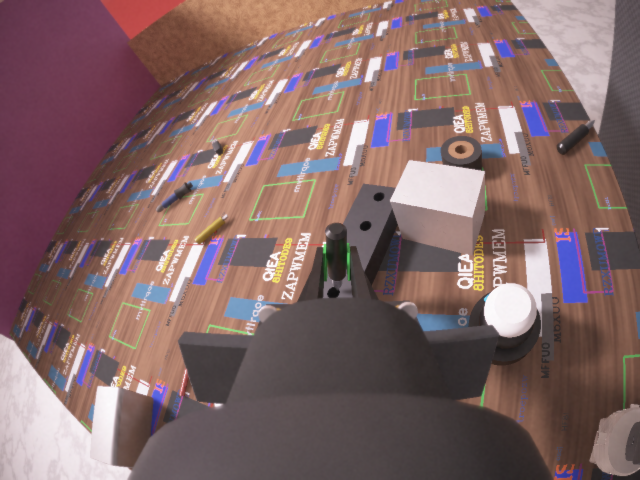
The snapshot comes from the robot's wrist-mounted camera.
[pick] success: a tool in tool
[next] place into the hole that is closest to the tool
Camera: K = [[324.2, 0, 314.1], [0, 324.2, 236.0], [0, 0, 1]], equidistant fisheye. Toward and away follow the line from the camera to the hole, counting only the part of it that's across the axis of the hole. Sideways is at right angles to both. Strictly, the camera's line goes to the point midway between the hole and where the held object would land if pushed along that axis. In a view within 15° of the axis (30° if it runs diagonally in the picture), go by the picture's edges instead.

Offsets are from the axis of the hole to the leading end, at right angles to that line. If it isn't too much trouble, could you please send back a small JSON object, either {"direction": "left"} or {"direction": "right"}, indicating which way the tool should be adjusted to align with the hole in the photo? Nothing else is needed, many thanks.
{"direction": "left"}

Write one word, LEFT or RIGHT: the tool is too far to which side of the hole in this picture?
RIGHT

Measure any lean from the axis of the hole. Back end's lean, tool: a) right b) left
a

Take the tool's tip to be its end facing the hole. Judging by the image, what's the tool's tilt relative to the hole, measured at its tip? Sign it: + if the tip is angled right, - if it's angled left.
-16°
